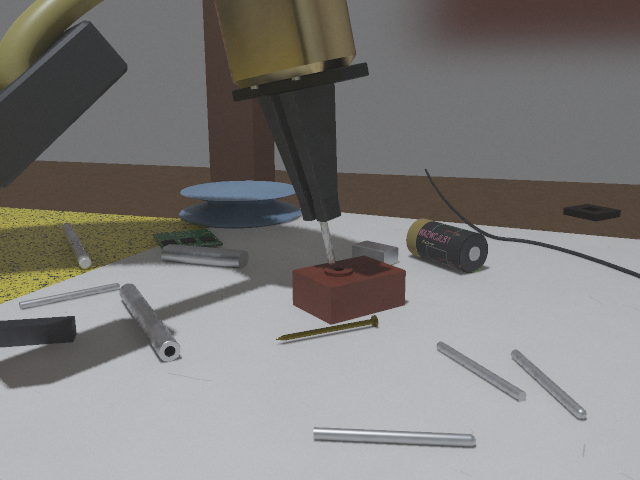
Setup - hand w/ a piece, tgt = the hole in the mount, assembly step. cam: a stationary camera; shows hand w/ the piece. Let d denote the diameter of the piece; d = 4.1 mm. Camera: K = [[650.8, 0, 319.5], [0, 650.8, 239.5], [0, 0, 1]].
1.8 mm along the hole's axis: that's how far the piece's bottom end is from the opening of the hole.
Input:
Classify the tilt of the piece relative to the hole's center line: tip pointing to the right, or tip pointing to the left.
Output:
Right
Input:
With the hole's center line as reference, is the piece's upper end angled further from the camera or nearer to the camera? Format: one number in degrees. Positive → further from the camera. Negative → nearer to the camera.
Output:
0
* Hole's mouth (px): (338, 269)
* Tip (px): (332, 265)
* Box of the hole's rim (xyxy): [333, 267, 344, 270]
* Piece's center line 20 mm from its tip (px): (324, 228)
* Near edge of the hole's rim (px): (338, 270)
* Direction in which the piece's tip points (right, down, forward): [0.20, 0.95, 0.24]
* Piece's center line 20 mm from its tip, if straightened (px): (332, 228)
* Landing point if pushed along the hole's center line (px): (332, 268)
